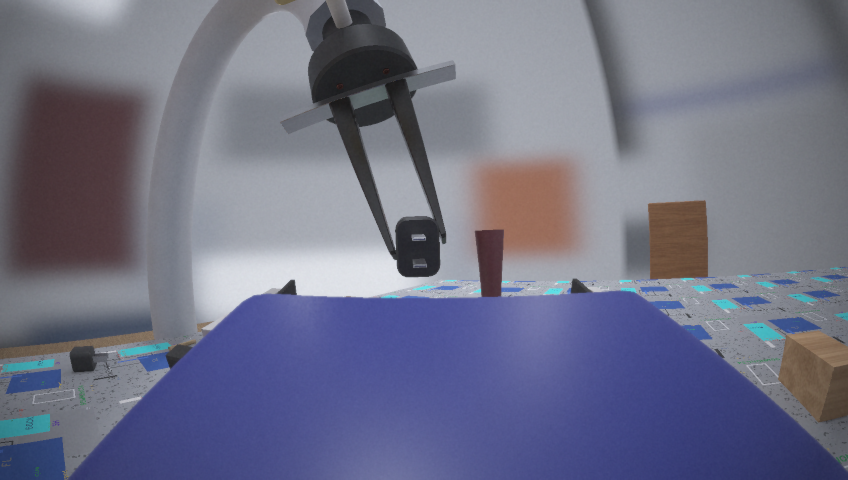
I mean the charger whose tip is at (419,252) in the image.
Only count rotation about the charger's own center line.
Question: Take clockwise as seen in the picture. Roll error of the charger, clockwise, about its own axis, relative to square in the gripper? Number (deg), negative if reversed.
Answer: 16
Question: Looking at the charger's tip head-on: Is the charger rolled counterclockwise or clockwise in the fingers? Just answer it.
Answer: clockwise
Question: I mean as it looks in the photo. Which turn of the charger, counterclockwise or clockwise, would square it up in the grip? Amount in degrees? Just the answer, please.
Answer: counterclockwise, 16°
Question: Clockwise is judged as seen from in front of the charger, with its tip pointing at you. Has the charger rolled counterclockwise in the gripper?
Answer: no
